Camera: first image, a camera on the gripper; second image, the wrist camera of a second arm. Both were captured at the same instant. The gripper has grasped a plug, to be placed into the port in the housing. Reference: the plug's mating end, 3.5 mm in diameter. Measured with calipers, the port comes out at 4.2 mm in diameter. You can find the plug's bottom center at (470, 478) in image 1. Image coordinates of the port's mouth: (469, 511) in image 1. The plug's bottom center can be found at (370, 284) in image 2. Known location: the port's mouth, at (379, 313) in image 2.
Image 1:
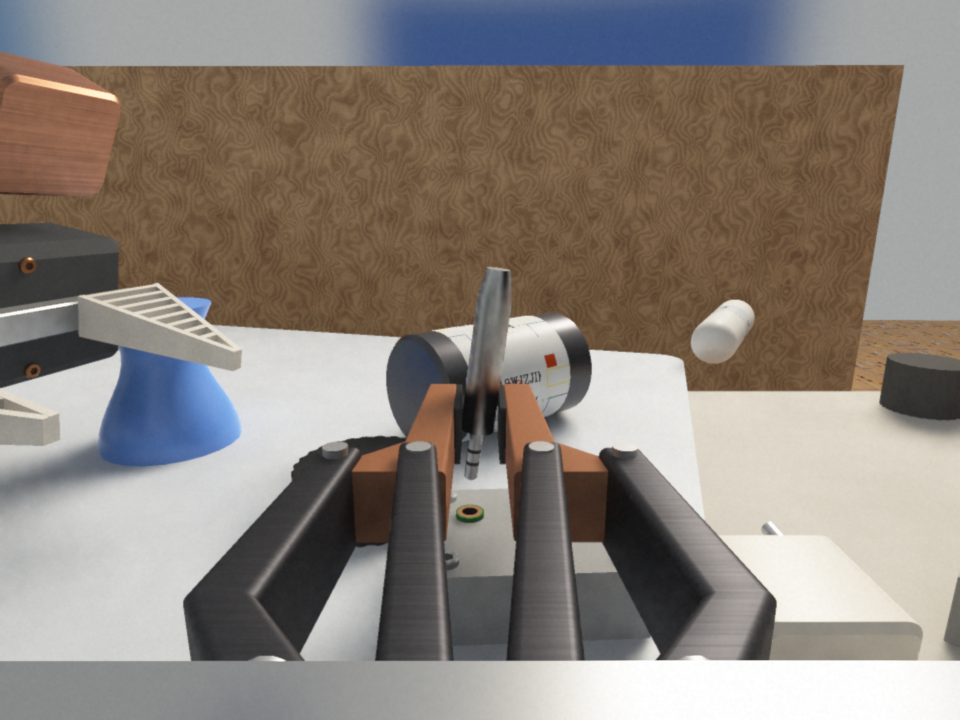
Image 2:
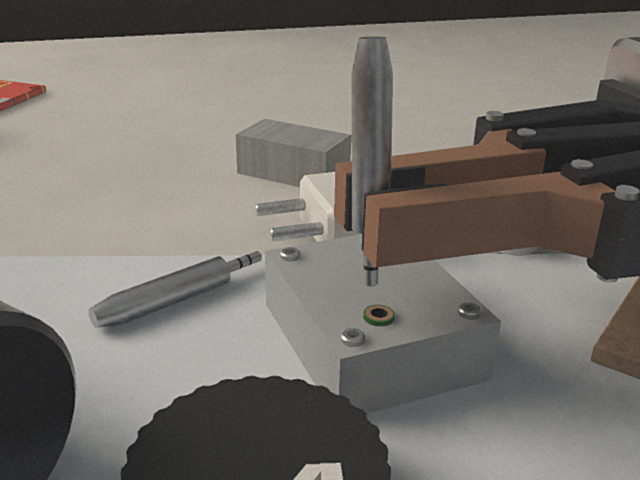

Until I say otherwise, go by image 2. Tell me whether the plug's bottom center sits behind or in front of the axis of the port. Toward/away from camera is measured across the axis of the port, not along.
in front

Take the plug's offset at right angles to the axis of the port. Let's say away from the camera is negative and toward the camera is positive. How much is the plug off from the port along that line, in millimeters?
+0.9 mm

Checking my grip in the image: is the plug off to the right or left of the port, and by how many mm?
Left, 2.4 mm

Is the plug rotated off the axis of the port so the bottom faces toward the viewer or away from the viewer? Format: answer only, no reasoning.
toward

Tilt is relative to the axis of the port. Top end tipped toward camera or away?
away
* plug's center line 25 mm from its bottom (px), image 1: (482, 388)
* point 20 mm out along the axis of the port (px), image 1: (469, 440)
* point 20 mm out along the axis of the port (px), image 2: (384, 239)
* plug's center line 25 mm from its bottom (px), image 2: (371, 181)
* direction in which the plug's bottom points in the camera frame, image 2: [0.02, 0.93, 0.36]
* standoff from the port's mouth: 8.4 mm
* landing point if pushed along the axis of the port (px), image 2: (369, 314)
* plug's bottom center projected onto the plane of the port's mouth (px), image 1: (470, 506)

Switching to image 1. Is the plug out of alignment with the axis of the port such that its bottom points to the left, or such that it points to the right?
left

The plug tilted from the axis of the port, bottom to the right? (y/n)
no
